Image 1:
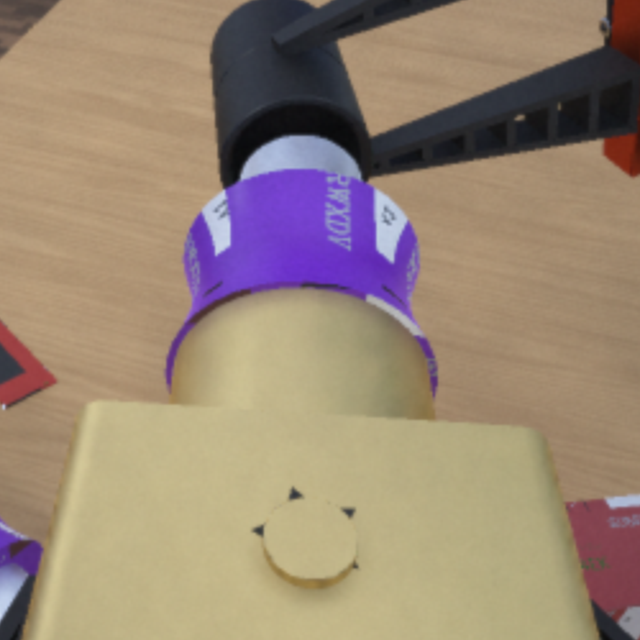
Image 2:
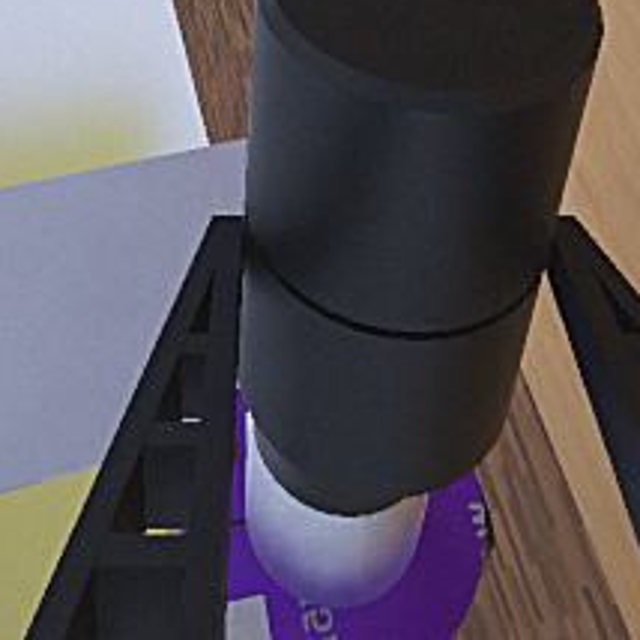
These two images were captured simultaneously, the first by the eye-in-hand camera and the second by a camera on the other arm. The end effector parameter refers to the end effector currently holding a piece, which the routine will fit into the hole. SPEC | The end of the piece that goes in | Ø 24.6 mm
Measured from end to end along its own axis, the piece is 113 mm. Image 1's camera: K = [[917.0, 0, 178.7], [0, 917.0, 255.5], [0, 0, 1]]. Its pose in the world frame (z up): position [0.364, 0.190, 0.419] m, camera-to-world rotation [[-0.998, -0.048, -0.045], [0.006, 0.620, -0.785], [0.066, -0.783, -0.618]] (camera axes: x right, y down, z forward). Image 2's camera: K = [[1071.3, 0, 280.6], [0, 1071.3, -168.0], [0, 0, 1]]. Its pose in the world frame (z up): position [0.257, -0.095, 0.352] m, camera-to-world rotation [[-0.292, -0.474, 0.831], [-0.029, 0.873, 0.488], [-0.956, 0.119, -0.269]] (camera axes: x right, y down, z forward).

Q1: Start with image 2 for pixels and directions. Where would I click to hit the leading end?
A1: (344, 415)

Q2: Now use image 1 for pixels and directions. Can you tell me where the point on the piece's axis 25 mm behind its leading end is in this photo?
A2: (299, 263)

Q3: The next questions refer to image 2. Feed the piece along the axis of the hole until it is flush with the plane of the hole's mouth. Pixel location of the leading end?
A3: (351, 359)

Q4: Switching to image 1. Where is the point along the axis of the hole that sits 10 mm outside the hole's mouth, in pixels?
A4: (301, 191)

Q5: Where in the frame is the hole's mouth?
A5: (296, 166)

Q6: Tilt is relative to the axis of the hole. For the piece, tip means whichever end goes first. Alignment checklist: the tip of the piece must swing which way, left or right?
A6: left

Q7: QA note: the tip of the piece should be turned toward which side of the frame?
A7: Left

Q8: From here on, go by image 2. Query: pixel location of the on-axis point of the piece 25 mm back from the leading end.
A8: (333, 503)

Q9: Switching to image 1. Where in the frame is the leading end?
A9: (300, 184)

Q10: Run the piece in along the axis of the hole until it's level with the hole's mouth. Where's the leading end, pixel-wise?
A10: (294, 156)

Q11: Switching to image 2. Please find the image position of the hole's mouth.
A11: (372, 360)

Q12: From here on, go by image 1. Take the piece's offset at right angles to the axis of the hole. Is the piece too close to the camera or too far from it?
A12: Too close

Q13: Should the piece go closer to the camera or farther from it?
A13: Farther

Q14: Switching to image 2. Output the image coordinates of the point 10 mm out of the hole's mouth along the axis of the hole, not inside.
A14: (365, 411)

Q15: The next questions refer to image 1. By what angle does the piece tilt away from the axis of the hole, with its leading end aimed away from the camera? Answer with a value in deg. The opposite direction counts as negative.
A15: -1.2
